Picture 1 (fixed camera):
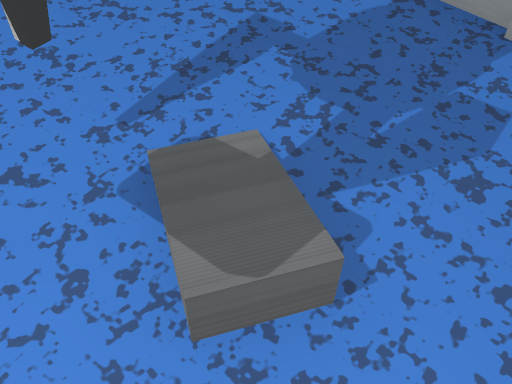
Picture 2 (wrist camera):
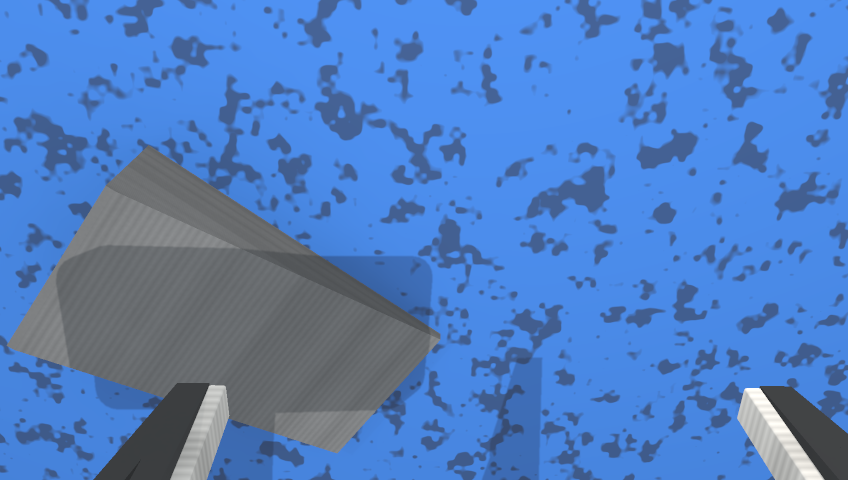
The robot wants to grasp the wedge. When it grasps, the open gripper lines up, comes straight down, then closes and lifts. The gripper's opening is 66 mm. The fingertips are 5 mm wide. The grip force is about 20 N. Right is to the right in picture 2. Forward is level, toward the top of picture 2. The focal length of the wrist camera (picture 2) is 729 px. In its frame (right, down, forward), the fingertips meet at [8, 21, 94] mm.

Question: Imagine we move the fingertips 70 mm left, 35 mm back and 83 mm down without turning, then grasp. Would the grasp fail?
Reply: Yes.

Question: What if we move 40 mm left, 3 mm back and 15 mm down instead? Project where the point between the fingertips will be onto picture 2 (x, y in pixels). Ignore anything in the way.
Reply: [204, 359]
